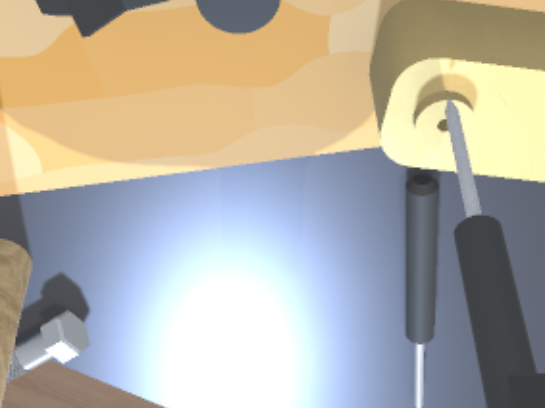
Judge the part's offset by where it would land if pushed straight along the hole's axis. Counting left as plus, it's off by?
-2.1 mm
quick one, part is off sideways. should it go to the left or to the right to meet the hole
to the left
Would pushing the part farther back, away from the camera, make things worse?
No
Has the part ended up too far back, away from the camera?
No
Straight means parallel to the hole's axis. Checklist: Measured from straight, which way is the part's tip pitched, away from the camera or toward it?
The tip is pitched 6° toward the camera.
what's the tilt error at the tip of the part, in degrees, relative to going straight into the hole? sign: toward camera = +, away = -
+6°
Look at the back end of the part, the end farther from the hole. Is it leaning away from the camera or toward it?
Away
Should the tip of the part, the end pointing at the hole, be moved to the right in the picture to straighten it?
No
